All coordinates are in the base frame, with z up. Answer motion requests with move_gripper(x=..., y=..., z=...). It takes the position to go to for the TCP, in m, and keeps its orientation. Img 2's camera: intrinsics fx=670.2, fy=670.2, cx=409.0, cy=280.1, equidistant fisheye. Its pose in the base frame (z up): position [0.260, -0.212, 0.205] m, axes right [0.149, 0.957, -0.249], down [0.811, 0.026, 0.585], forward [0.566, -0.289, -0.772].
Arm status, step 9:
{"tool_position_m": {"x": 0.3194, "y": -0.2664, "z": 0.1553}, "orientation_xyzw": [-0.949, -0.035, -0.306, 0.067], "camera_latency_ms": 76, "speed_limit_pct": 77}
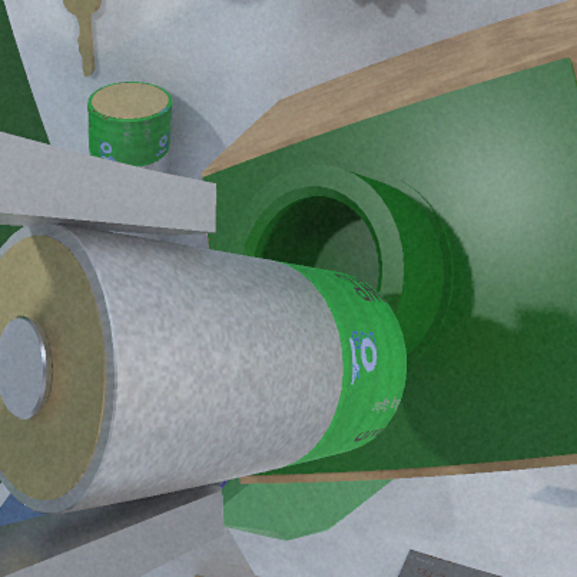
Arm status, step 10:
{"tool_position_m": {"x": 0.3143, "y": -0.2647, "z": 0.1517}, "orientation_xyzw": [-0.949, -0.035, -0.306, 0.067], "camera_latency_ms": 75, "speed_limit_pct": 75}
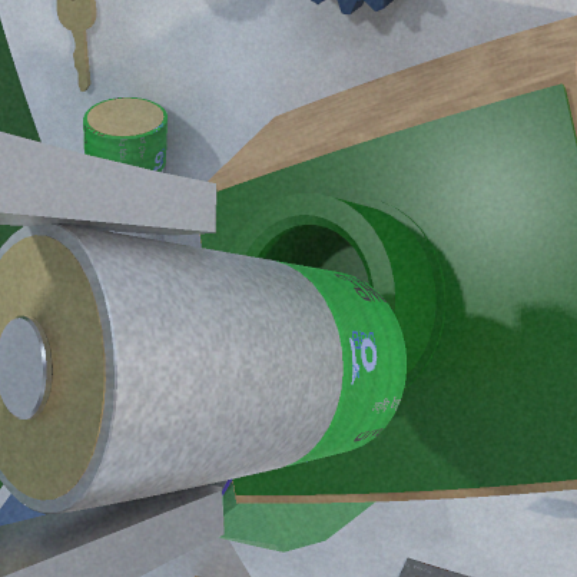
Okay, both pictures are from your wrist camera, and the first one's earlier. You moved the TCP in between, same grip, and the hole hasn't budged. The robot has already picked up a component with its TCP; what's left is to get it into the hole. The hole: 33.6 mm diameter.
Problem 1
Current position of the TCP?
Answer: {"x": 0.3143, "y": -0.2647, "z": 0.1517}
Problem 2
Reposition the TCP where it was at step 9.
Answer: move_gripper(x=0.3194, y=-0.2664, z=0.1553)
